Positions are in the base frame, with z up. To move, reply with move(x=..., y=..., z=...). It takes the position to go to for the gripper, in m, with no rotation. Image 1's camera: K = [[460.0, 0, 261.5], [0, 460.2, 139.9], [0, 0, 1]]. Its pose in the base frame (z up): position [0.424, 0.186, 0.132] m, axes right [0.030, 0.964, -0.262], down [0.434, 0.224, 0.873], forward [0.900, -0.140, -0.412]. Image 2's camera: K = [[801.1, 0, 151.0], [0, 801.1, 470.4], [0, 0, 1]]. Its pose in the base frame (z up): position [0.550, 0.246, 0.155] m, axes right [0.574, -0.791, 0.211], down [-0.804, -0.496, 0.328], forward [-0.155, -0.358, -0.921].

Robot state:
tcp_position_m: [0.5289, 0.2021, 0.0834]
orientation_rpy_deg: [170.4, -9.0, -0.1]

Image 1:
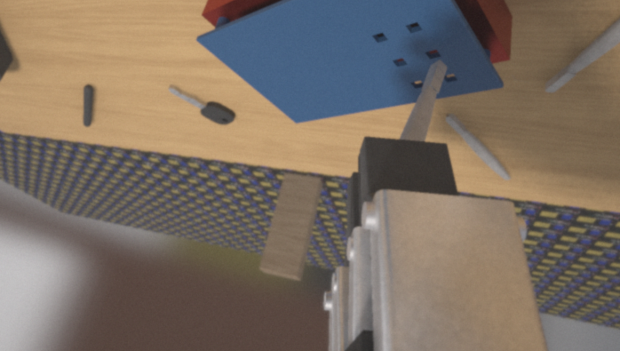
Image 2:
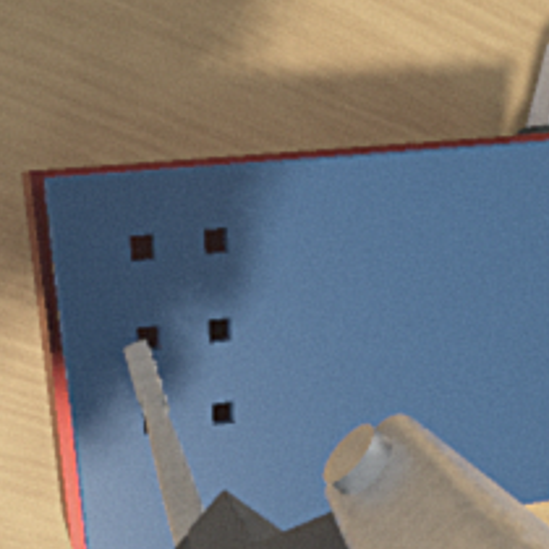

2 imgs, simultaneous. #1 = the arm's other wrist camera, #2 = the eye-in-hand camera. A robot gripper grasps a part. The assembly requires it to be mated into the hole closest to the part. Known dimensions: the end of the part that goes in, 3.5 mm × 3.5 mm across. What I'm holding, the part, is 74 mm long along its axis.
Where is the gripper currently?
[0.5289, 0.2021, 0.0834]
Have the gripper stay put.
move(x=0.5289, y=0.2021, z=0.0834)
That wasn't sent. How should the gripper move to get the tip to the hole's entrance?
move(x=0.5310, y=0.2001, z=0.0788)
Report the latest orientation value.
[170.4, -9.0, -0.1]
